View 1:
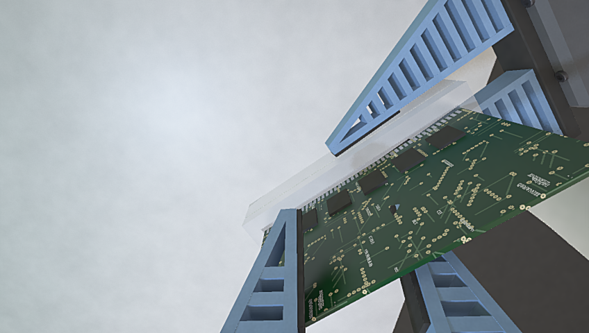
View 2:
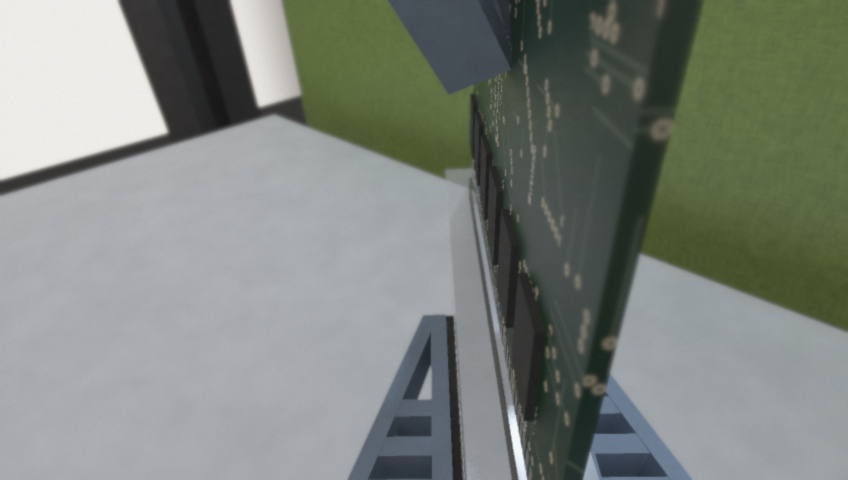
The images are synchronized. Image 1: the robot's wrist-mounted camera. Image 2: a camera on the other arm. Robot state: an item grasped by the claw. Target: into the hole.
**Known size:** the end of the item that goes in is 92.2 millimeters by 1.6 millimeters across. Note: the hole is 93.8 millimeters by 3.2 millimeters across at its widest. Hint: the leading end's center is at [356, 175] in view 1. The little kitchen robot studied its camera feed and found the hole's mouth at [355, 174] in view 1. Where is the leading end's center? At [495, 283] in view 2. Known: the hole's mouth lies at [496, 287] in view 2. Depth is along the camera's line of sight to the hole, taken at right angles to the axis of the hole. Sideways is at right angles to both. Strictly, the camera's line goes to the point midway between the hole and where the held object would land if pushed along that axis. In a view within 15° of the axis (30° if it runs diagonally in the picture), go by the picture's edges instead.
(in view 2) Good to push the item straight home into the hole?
Yes. It's lined up and straight, so guide it straight in.
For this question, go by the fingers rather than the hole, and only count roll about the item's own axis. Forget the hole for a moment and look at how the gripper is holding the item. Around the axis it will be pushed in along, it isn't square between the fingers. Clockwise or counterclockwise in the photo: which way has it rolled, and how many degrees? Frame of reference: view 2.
counterclockwise, 32 degrees
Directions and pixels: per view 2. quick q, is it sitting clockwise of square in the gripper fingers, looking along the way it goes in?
no
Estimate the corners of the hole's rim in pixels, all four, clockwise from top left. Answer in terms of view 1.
[263, 228], [456, 105], [460, 112], [267, 233]
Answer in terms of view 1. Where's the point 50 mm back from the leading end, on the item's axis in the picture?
[388, 238]
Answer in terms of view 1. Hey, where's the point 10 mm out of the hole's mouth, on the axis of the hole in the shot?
[359, 182]
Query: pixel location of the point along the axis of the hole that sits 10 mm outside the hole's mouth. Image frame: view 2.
[498, 241]
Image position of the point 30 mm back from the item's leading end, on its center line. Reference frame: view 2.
[504, 120]
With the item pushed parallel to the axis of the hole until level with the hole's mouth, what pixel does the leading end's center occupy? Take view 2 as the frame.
[495, 288]
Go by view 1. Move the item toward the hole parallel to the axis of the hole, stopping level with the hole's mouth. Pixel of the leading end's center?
[356, 174]
